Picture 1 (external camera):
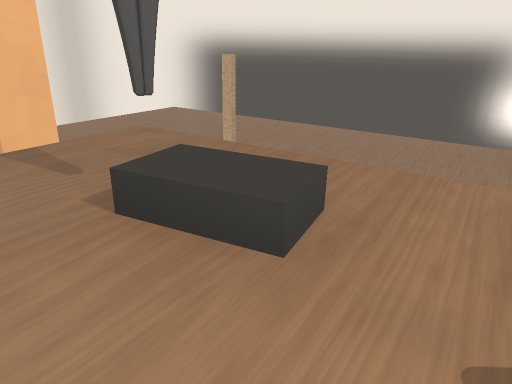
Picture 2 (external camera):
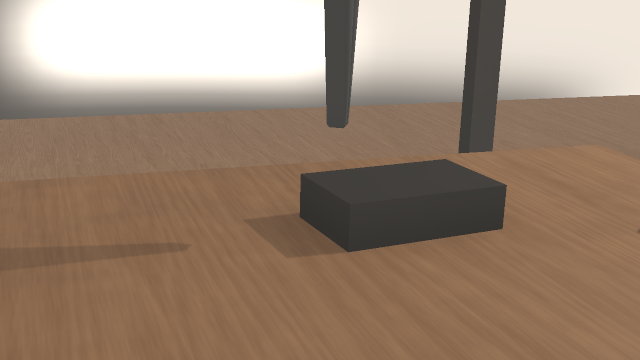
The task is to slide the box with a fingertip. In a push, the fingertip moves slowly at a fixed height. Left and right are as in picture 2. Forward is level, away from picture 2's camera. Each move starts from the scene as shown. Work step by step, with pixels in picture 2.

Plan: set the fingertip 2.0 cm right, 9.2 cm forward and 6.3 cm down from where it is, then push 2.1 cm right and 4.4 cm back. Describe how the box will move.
Center of mass: (401, 201)
Path: (358, 181) to (390, 198)
Looking along the push, its line passes 0.2 cm left of the center of mass.
That leaves almost no lever to turn it.
Answer: It slides along with almost no turn.

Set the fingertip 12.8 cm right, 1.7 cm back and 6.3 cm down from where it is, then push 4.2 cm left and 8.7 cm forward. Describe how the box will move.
Center of mass: (401, 201)
Path: (530, 232) to (445, 191)
Looking along the push, its line passes 5.1 cm right of the center of mass.
Pushing on the right turns it counterclockwise.
Answer: It slides, and turns counterclockwise by about 40° (seen from above).

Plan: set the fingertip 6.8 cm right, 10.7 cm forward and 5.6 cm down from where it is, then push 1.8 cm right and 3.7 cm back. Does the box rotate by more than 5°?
Center of mass: (401, 201)
Path: (418, 168) to (447, 182)
Looking along the push, its line passes 5.2 cm left of the center of mass.
Pushing on the left turns it clockwise.
Answer: Yes

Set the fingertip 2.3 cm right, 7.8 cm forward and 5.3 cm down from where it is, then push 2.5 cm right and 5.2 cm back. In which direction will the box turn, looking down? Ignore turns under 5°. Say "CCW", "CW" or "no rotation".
Center of mass: (401, 201)
Path: (363, 173) to (403, 194)
Looking along the push, its line passes 0.1 cm right of the center of mass.
That leaves almost no lever to turn it.
Answer: no rotation

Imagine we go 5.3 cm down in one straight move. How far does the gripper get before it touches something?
Path of the gripper's tip: (337, 126) to (334, 203)
Height above the table: 7.5 cm to 2.2 cm
After 4.4 cm, a finger hits the box at (342, 190).
Answer: About 4.4 cm

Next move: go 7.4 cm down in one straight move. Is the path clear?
Path of the gripper's tip: (337, 126) to (333, 233)
Height above the table: 7.5 cm to 0.2 cm
After 4.4 cm, a finger hits the box at (342, 190).
Answer: No

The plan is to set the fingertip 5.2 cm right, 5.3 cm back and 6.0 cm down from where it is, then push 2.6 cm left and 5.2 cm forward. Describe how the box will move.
Center of mass: (401, 201)
Path: (421, 243) to (374, 215)
Looking along the push, its line passes 3.2 cm left of the center of mass.
Pushing on the left turns it clockwise.
Answer: It slides, and turns clockwise by about 15° (seen from above).

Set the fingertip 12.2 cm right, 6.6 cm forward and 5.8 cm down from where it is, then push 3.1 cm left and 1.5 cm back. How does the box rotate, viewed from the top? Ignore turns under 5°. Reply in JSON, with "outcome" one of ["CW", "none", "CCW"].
Center of mass: (401, 201)
Path: (496, 187) to (458, 192)
The line of the push goes through the center of mass.
That leaves almost no lever to turn it.
Answer: {"outcome": "none"}
